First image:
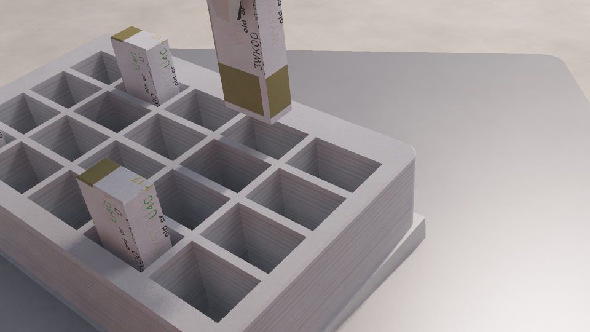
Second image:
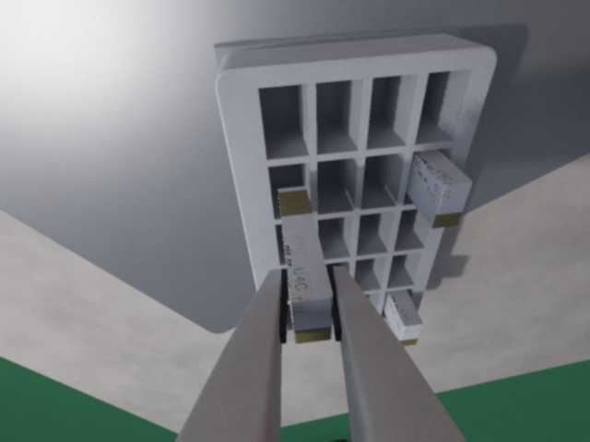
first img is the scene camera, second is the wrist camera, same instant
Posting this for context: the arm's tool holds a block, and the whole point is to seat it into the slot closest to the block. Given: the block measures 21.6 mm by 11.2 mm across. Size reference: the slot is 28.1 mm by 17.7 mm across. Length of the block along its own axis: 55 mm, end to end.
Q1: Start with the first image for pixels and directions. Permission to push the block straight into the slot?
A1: Yes. It's lined up and straight, so slide it straight in.
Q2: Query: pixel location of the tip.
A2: [258, 109]
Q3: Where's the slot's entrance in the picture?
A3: [264, 134]
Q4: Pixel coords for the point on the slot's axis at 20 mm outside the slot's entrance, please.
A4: [257, 87]
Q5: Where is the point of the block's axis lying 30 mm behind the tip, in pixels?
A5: [247, 32]
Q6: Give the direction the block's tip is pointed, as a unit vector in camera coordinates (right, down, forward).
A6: [0.08, 0.77, 0.63]
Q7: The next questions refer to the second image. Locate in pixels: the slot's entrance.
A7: [290, 192]
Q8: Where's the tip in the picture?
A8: [293, 208]
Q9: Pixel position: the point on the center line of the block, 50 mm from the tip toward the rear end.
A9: [310, 308]
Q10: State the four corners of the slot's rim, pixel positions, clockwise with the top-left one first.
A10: [267, 166], [309, 162], [311, 215], [274, 219]
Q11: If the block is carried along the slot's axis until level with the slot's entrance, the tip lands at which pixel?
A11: [290, 194]
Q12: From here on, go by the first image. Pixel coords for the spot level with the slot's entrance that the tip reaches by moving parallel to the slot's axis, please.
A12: [262, 133]
